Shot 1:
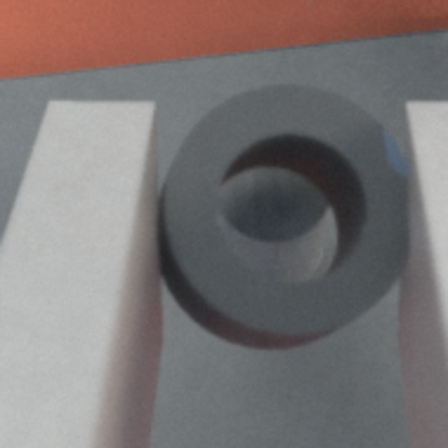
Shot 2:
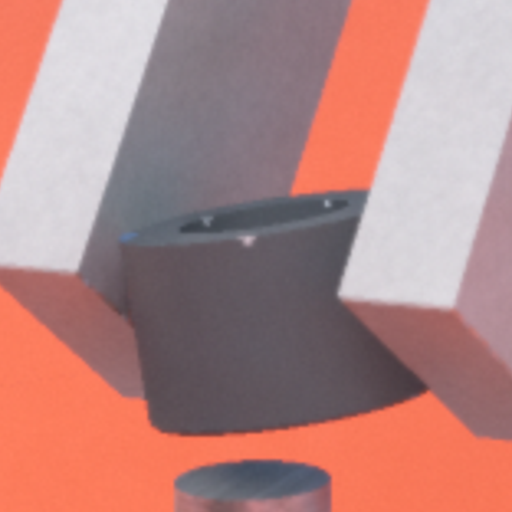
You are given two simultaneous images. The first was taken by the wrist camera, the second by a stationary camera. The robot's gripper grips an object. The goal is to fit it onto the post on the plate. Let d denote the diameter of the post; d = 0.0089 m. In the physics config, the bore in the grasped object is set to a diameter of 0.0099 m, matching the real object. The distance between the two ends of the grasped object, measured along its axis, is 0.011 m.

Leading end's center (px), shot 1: (269, 234)
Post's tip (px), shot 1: (273, 184)
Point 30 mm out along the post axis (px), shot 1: (271, 75)
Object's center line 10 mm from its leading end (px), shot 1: (290, 210)
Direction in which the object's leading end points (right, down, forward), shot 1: [-0.17, 0.22, 0.96]
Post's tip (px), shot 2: (251, 479)
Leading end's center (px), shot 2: (293, 404)
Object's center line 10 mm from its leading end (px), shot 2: (266, 232)
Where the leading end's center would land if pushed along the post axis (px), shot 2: (295, 461)
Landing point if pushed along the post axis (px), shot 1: (269, 242)
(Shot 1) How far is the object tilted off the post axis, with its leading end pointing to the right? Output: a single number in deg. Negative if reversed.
-8.2
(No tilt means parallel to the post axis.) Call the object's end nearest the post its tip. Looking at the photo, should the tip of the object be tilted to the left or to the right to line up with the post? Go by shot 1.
To the right.
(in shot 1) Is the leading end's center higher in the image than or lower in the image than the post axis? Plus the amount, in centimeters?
0.4 cm lower
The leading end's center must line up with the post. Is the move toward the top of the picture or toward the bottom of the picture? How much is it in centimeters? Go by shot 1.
0.4 cm up
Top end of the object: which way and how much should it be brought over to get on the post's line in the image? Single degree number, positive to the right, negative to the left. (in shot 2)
6.7°
